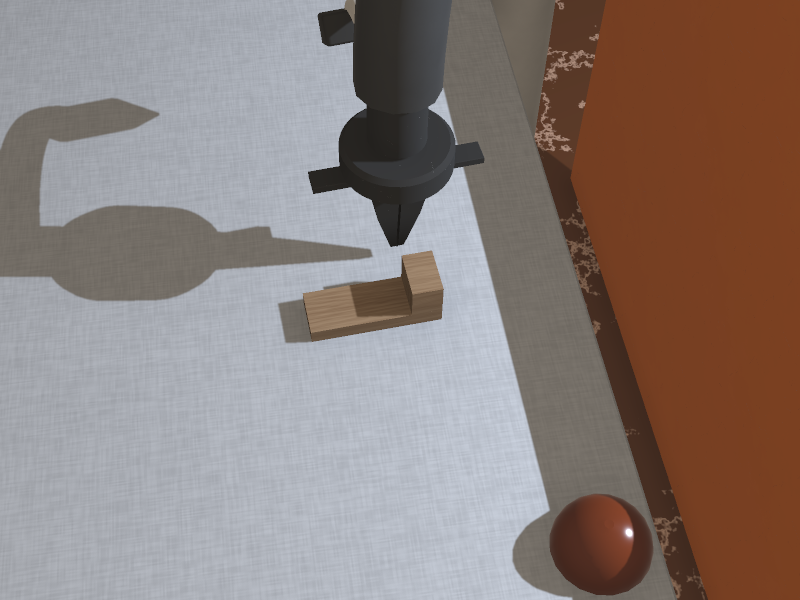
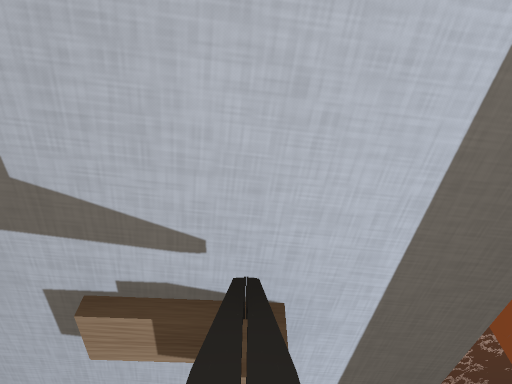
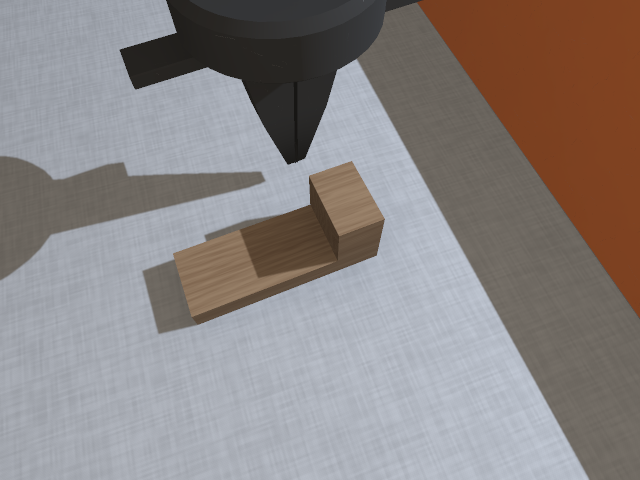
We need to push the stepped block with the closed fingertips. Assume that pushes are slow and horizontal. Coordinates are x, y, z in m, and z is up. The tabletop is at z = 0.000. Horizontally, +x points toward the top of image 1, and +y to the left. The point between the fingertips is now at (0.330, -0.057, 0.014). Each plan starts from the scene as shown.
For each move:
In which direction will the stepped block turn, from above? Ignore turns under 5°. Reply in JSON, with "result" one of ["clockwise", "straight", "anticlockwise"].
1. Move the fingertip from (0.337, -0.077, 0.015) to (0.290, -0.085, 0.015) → {"result": "clockwise"}
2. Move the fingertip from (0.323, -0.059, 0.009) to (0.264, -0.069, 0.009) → {"result": "clockwise"}
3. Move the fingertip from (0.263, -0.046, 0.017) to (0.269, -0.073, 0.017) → {"result": "anticlockwise"}
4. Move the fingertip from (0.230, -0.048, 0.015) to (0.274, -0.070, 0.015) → {"result": "anticlockwise"}
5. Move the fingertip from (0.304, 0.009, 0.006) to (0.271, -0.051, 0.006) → {"result": "anticlockwise"}
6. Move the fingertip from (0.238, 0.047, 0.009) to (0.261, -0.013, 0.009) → {"result": "straight"}
